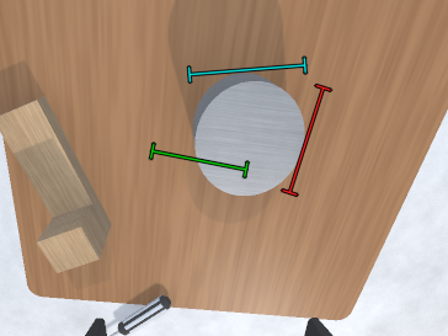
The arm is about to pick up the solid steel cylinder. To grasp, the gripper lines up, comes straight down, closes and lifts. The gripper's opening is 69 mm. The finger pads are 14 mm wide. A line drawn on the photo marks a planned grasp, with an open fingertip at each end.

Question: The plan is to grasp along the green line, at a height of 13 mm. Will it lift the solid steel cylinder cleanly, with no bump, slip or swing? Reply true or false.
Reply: false
